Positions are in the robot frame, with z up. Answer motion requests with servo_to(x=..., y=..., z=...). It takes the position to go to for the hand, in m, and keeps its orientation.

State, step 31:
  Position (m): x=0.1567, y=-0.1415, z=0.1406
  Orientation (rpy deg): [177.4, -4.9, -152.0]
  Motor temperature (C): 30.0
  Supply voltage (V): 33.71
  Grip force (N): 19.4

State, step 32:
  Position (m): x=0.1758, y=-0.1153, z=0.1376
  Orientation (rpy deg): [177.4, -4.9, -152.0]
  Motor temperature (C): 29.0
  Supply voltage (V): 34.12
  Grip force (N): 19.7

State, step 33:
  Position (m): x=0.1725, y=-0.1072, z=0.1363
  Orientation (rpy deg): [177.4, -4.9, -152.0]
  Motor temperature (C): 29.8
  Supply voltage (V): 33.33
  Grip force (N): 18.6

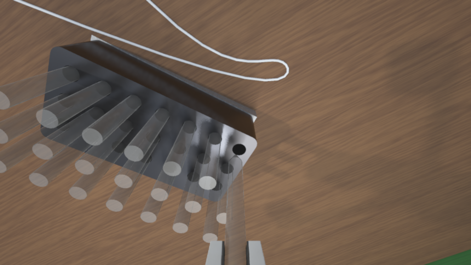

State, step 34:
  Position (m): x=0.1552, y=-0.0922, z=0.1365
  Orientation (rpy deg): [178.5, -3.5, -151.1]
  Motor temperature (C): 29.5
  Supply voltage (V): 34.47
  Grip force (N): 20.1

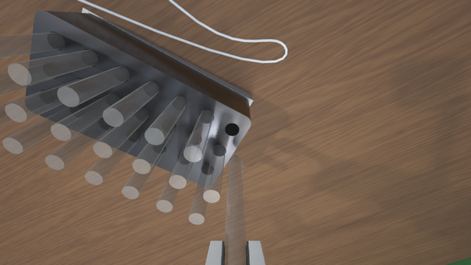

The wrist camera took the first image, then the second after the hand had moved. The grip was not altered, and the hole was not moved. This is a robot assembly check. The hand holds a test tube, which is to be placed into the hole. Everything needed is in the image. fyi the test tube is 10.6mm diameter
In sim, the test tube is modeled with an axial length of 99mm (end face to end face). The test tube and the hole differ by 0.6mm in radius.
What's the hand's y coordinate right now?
-0.0922 m
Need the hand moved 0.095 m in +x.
servo_to(x=0.2502, y=-0.0922, z=0.1365)
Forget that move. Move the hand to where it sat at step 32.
servo_to(x=0.1758, y=-0.1153, z=0.1376)
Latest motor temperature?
29.5 C
